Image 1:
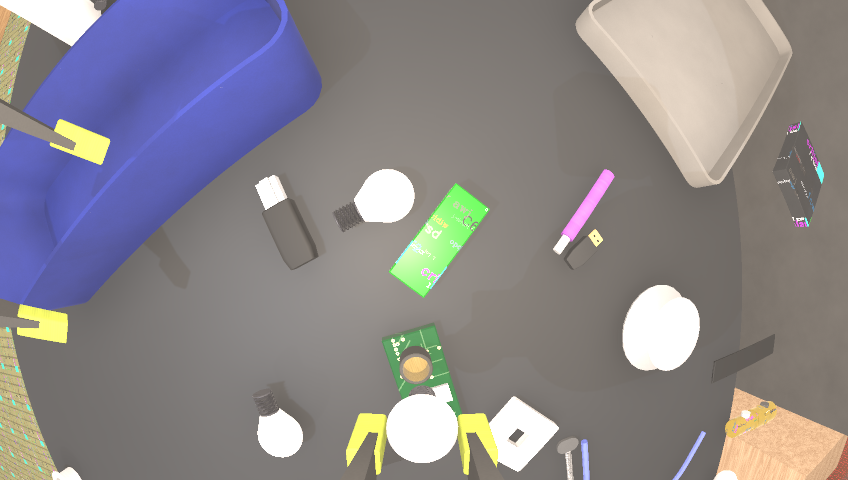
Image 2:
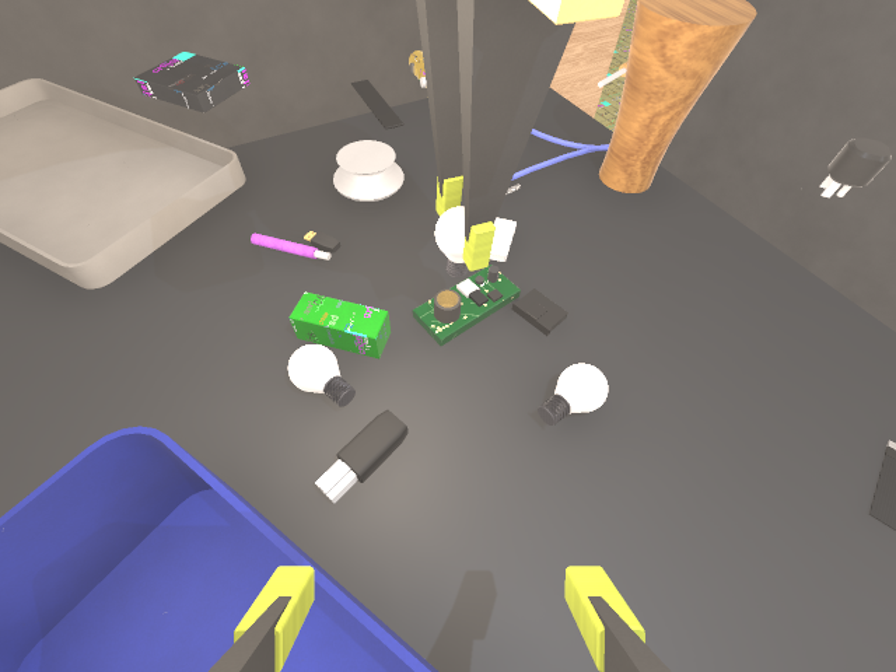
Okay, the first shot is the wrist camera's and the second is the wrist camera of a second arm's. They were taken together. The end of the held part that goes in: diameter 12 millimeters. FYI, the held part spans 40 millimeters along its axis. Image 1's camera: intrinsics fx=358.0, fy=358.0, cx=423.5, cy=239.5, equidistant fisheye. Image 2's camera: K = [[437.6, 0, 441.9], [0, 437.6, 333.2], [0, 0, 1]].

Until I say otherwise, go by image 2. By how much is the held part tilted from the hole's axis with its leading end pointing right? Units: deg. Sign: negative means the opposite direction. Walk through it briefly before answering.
Leading end at x=456, y=270
30 mm back along its center line: x=461, y=228
If it were straight, that would be at x=459, y=226
The difference has a component of 1.9 px right
At about 2.05 px/mm, that's 1.9 / 2.05 = 0.9 mm
Its back end leans asin(0.9 / 30) = 2° that way, so its leading end points left
Answer: -2
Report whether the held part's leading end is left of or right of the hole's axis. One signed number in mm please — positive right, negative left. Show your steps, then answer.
Leading end at x=456, y=270, hole at x=447, y=298
Gap along the axis ≈ 20.0 mm
Pushed straight in, it lands at x=455, y=294
Its miss has a component of 7.1 px right
Scale that way ≈ 1.73 px/mm
Offset = 7.1 / 1.73 = 4.1 mm
Answer: 4.1
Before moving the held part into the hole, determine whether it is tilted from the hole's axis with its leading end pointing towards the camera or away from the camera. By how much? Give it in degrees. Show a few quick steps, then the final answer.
If it were straight, the held part would be seen about 44° from end-on
It's seen about 42° from end-on
Its back end leans 44 - 42 = 2° towards the camera, so its leading end points away from the camera
Answer: away, 2°
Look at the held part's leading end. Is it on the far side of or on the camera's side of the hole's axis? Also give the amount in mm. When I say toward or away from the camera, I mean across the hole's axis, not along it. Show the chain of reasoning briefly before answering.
Image 2: leading end at x=456, y=270, hole at x=447, y=298
Image 1: leading end at x=422, y=396, hole at x=416, y=369
Let g be the gap along the axis, d the offset away from image 2's camera, and s the offset to the right in image 2
s ≈ 4.1 mm
In image 2 it looks 15.9 mm out along the axis: 0.65 g + 0.76 d - 0.01 s = 15.9
In image 1 it looks 1.3 mm across the axis (right is positive): 0.87 d - 0.5 s = 1.3
Solving: g = 20.0 mm, d = 3.9 mm
Answer: far side, 3.9 mm
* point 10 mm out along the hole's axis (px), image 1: x=416, y=377
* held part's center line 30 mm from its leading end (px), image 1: x=422, y=432
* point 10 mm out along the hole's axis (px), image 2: x=448, y=287
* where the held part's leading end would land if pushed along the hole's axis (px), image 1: x=420, y=379
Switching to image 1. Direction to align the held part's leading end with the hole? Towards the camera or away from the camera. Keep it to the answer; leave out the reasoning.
towards
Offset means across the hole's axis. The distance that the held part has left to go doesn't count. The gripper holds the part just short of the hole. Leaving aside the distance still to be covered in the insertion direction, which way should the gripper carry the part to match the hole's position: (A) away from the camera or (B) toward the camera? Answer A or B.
B
